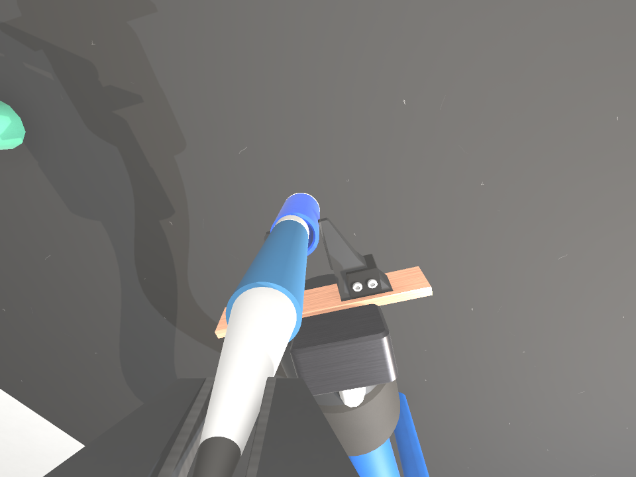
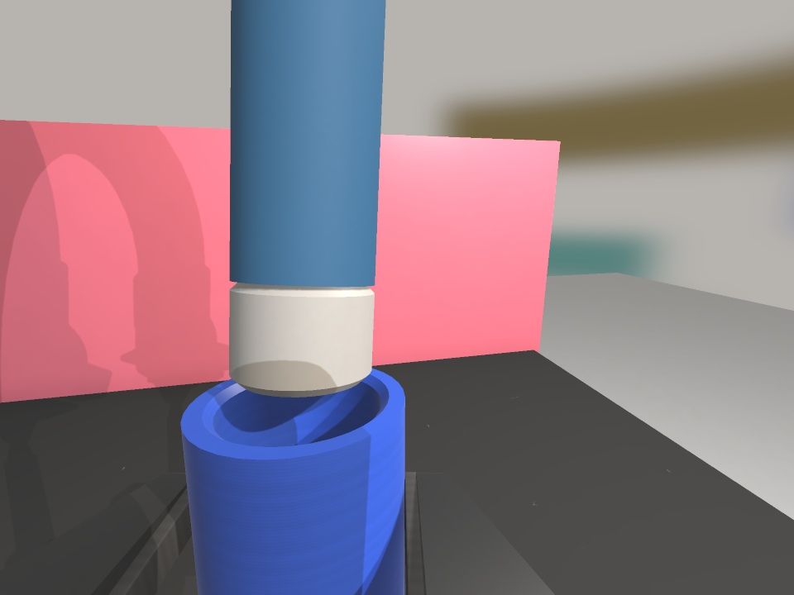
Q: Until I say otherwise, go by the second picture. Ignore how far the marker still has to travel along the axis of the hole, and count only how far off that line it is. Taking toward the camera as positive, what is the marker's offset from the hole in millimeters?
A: -2.9 mm

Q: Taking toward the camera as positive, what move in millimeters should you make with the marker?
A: 2.9 mm

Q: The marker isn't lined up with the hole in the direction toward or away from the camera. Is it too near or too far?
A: Too far

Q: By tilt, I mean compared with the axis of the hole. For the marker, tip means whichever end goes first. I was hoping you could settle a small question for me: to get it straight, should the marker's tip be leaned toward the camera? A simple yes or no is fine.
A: No

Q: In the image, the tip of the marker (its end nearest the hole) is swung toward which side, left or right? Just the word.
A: left

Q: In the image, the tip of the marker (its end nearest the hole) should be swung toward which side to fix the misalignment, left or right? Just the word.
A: right
